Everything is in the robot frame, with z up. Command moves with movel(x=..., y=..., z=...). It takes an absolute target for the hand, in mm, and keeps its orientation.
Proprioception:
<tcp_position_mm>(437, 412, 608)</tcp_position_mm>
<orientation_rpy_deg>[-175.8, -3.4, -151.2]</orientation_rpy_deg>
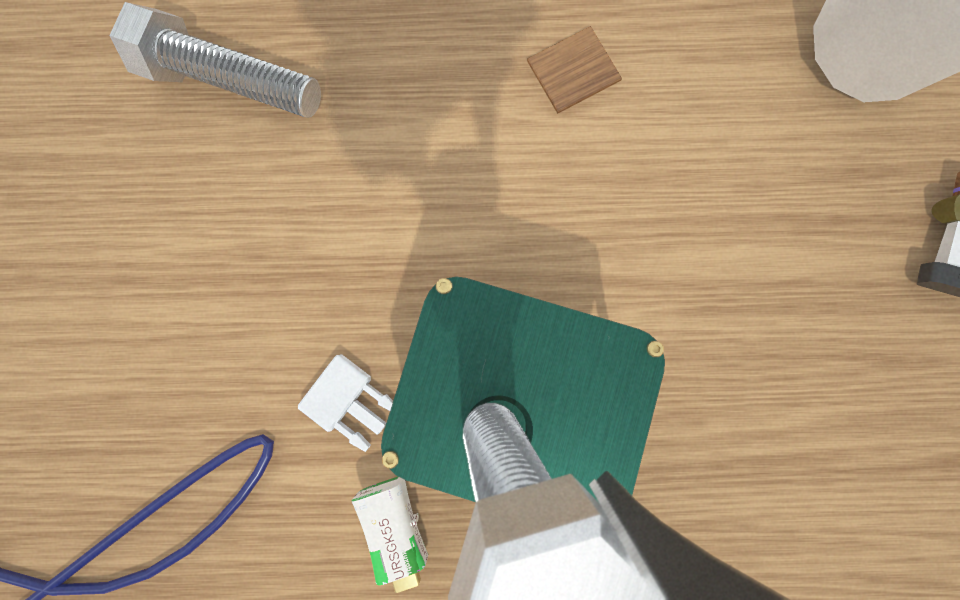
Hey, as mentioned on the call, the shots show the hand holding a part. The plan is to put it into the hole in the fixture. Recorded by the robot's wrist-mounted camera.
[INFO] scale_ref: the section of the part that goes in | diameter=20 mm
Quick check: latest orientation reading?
[-175.8, -3.4, -151.2]

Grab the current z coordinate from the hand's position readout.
608

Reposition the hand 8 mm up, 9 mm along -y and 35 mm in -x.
movel(x=402, y=403, z=616)
